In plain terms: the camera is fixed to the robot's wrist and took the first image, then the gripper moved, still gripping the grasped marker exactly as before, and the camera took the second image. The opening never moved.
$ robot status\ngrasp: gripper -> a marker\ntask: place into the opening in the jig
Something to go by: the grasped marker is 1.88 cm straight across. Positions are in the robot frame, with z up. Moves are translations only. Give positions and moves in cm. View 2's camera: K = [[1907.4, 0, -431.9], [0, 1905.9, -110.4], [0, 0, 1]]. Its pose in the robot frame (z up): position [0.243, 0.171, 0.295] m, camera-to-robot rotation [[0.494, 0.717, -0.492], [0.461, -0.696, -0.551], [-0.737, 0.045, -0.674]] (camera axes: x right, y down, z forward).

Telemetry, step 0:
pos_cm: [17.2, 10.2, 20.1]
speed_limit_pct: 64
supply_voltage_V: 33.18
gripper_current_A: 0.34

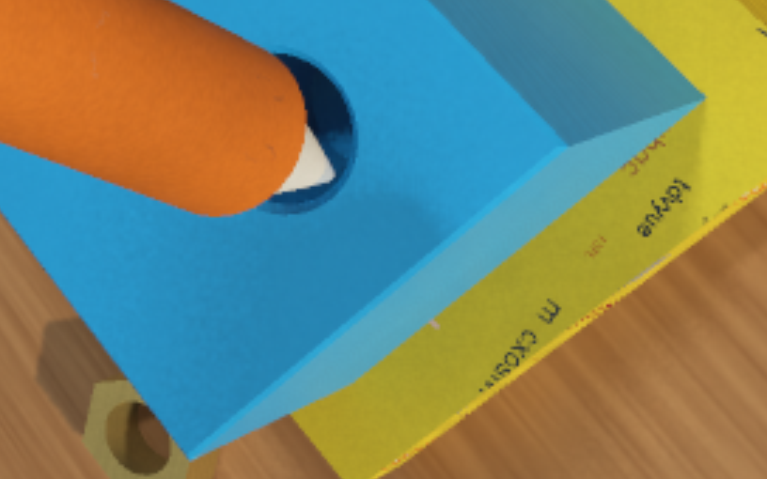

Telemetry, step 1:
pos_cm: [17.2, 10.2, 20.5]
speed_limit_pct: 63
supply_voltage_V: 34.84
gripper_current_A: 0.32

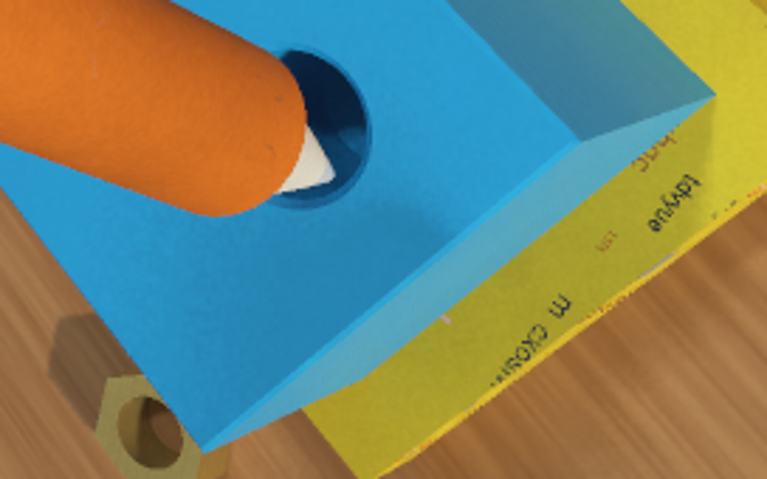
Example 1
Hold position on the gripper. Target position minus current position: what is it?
[0.0, 0.0, 0.0]
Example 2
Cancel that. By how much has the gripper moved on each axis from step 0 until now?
[0.0, 0.0, 0.4]
